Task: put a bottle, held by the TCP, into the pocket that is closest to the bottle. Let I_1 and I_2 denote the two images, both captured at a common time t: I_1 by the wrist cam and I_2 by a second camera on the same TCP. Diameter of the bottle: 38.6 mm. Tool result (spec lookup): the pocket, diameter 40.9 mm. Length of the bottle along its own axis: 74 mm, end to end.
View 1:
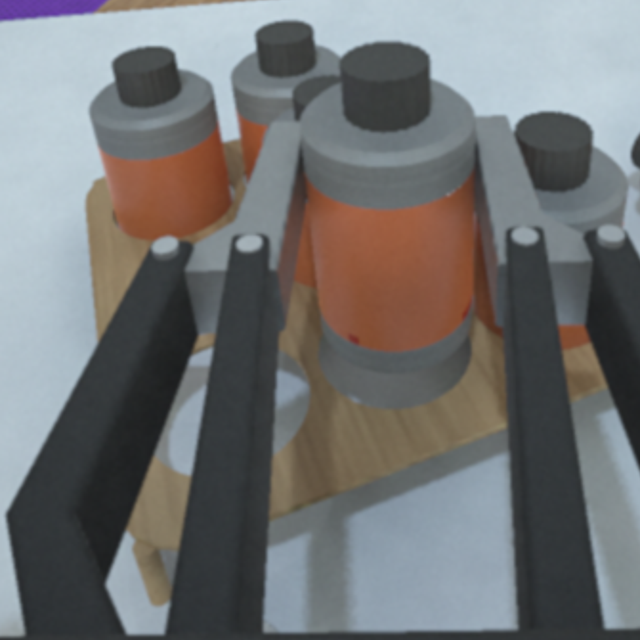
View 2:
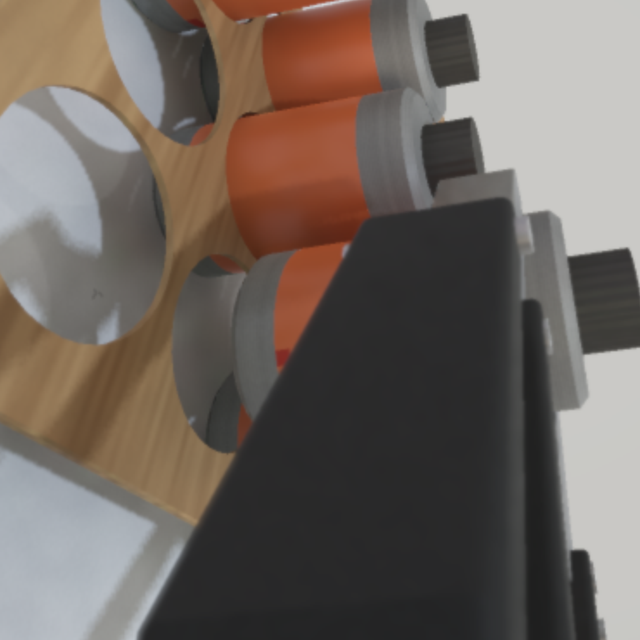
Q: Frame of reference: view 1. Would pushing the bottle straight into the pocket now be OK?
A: Yes. It's lined up and straight, so push it straight in.
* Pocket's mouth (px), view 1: [394, 344]
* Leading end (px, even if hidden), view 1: [396, 319]
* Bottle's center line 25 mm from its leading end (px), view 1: [393, 243]
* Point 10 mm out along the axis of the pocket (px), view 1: [393, 316]
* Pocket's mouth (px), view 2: [231, 349]
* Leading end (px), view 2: [274, 347]
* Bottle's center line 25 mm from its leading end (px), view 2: [390, 331]
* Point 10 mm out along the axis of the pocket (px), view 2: [276, 343]
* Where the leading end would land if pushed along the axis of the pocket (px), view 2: [231, 353]
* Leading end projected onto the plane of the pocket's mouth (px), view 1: [397, 345]
